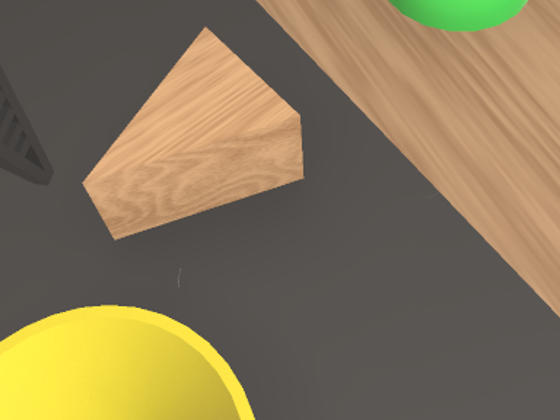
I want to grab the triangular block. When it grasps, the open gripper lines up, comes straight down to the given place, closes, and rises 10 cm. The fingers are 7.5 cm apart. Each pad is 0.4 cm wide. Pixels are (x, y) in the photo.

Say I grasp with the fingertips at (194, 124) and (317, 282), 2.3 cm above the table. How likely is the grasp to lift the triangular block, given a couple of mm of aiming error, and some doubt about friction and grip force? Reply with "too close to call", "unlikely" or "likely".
unlikely
